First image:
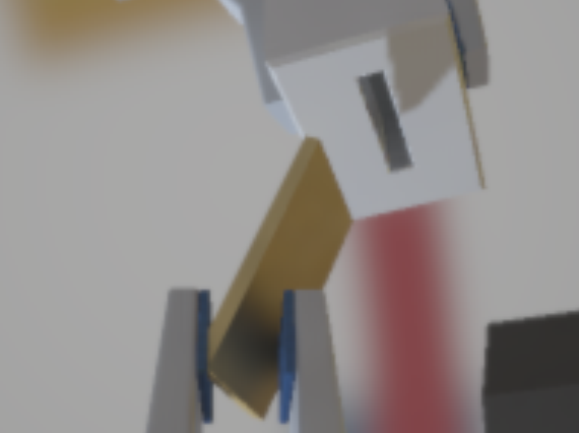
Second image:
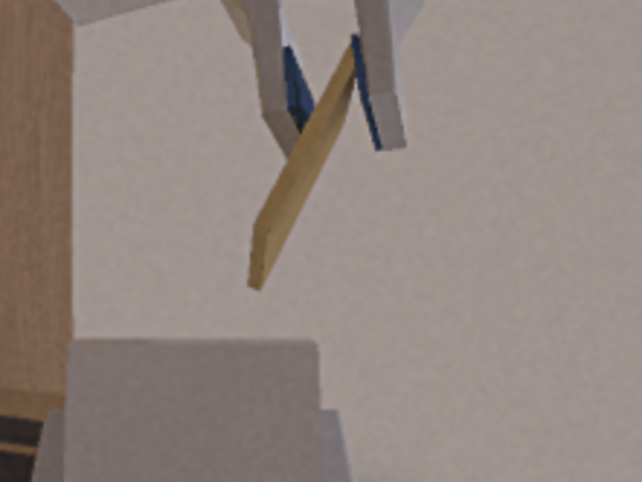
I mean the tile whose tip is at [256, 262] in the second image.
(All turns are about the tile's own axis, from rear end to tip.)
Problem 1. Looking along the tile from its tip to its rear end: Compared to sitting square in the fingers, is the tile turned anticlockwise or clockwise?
Clockwise
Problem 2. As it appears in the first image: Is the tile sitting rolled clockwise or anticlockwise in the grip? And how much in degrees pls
Anticlockwise, 21 degrees
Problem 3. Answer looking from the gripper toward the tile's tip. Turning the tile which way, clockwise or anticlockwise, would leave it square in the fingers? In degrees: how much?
Clockwise, 21 degrees
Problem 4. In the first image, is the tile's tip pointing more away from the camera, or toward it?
Away
